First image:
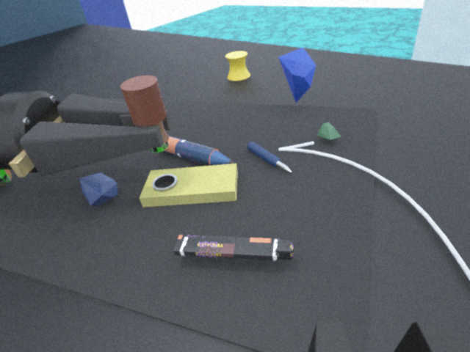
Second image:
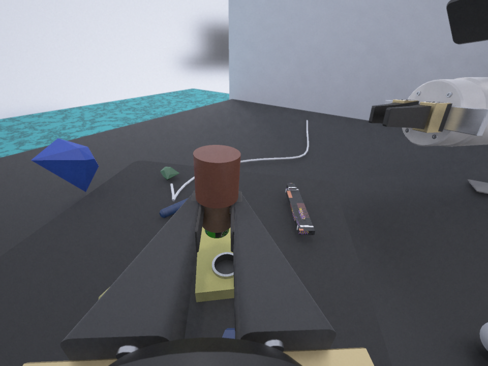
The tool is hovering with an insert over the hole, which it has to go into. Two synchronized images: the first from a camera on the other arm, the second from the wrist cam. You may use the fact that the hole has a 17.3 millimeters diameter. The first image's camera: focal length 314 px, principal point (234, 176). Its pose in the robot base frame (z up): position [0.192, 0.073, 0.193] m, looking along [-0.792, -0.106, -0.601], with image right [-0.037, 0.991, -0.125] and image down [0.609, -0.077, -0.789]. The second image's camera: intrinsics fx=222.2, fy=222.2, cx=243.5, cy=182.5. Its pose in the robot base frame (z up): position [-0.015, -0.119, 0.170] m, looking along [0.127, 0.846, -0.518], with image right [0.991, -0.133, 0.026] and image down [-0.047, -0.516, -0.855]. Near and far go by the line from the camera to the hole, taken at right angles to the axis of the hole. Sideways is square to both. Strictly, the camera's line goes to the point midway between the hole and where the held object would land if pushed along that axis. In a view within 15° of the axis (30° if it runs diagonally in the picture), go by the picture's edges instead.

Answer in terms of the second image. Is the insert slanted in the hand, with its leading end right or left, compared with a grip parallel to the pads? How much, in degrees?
0°
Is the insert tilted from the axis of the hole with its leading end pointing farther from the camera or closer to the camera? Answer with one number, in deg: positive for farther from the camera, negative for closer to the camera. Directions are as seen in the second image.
-1
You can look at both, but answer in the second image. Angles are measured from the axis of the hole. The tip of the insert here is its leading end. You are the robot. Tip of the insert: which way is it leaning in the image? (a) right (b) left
b
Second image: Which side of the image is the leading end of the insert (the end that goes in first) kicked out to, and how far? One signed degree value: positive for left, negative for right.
2°
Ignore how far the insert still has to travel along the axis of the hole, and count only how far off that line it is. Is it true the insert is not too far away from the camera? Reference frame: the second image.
No
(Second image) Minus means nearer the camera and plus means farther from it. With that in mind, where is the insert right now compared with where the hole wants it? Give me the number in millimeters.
+2.1 mm
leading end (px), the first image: (158, 147)
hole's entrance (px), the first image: (164, 181)
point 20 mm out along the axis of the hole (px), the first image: (158, 161)
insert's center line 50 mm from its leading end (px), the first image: (140, 87)
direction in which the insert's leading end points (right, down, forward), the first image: [0.10, 0.77, 0.63]
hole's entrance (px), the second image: (226, 263)
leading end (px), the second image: (217, 230)
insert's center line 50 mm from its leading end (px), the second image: (217, 158)
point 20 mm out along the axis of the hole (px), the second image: (226, 243)
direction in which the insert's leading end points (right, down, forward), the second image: [-0.06, 0.87, 0.49]
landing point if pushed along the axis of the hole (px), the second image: (218, 261)
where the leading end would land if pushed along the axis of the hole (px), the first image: (168, 177)
